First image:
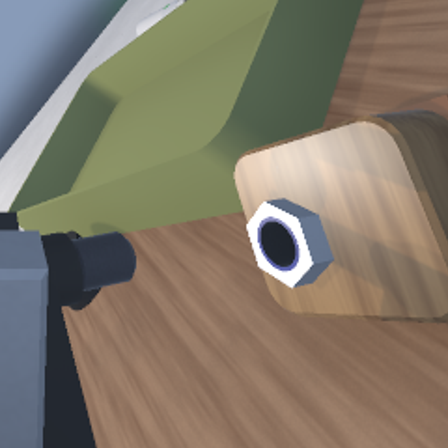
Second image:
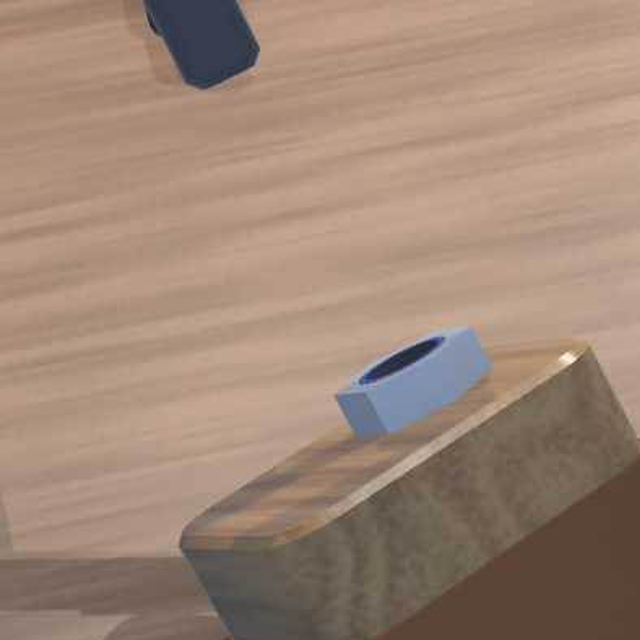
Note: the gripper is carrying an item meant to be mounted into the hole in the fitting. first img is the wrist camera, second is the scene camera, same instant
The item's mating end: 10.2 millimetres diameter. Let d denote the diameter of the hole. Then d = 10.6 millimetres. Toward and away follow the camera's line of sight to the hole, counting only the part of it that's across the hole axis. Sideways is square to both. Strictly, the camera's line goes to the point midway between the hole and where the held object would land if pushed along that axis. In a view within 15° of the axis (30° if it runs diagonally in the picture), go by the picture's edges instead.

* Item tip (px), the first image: (127,254)
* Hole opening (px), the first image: (277,243)
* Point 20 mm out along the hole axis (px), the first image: (208,257)
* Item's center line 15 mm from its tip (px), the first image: (63,268)
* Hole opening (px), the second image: (402,360)
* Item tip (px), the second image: (228,77)
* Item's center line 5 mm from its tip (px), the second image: (210,41)
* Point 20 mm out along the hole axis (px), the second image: (328,224)
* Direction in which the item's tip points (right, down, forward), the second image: [0.42, 0.88, 0.20]
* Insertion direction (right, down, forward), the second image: [0.44, 0.87, 0.23]
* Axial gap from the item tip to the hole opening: 42 mm
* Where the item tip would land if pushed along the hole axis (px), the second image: (389,375)
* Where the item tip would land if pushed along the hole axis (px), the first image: (285,225)
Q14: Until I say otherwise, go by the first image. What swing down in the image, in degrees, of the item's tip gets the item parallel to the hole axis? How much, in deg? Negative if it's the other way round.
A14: 1
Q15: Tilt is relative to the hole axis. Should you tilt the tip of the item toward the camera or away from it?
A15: away
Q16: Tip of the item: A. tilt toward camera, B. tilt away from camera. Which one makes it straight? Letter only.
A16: B
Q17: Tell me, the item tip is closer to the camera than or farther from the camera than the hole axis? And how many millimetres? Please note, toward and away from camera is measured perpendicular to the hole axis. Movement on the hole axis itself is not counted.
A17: Closer, 4 mm
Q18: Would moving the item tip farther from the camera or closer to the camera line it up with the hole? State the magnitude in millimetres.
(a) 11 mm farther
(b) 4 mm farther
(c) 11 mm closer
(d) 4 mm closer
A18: b
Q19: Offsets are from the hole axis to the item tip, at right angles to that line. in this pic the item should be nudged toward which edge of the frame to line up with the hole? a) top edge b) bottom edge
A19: b
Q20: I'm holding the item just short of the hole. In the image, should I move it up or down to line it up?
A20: down
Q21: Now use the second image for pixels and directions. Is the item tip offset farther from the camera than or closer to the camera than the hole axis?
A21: Closer
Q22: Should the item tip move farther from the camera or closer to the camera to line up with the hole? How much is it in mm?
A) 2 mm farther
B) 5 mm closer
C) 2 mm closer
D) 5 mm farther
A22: D
